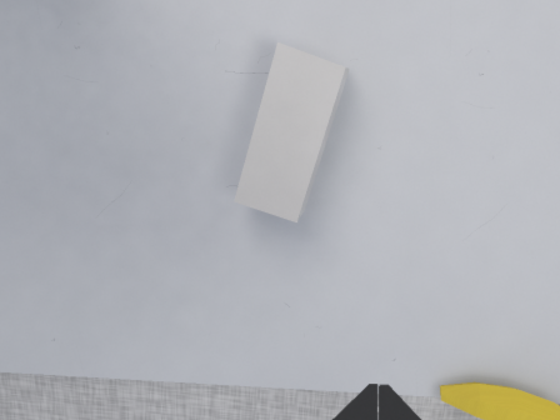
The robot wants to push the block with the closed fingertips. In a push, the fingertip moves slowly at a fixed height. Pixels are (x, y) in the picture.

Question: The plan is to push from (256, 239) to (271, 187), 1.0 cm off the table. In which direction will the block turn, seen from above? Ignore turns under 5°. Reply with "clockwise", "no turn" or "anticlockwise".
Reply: no turn
